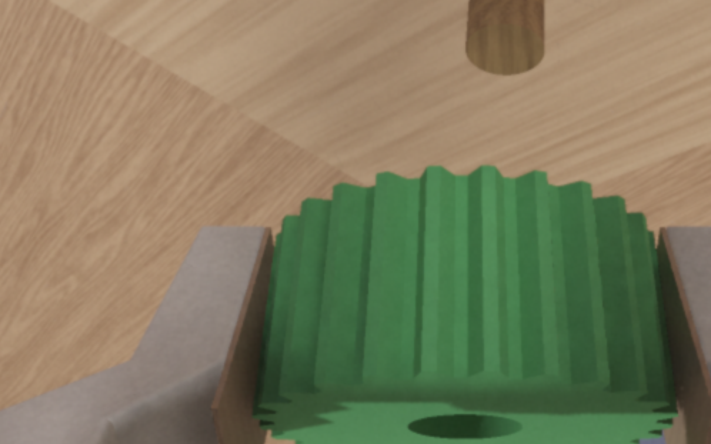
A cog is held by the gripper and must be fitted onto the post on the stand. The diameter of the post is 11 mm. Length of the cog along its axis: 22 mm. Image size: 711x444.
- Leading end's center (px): [465, 252]
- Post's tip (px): [504, 50]
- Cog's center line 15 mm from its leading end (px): [465, 366]
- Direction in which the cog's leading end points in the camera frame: [0.00, -0.83, 0.56]
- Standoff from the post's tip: 23 mm
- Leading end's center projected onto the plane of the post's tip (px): [473, 112]
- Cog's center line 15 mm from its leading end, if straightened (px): [458, 362]
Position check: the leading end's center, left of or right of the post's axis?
Left
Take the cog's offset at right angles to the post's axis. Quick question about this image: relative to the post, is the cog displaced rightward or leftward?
It's displaced leftward.
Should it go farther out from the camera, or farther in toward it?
Farther in toward the camera, 15 mm.
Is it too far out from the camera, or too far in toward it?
Too far out from the camera, 15 mm.
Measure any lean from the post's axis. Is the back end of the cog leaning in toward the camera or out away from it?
away
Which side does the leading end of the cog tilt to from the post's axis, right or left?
Left
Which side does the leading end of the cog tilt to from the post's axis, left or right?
Left
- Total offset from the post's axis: 15 mm
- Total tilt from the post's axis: 6°
